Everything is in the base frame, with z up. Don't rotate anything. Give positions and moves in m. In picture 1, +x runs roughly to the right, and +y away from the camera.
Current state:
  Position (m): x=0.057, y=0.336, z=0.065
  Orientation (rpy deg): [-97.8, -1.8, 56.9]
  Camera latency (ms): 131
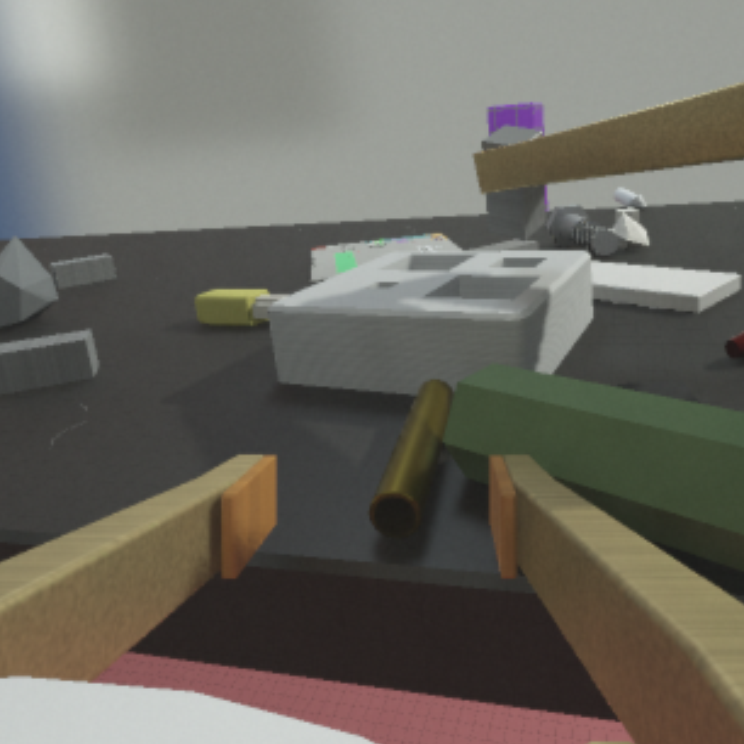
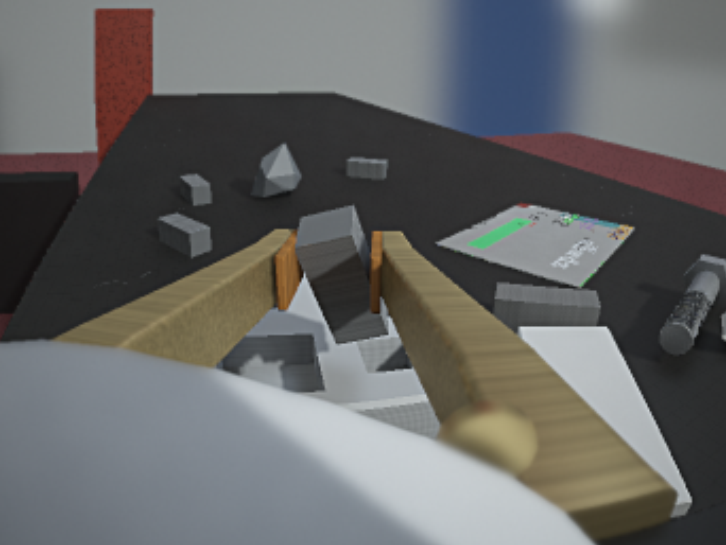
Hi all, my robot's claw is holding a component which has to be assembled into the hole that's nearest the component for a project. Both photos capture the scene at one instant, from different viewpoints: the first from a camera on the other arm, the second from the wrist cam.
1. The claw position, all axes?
x=0.057, y=0.336, z=0.065

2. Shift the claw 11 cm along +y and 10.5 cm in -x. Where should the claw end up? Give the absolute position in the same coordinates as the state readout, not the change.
x=-0.048, y=0.446, z=0.065
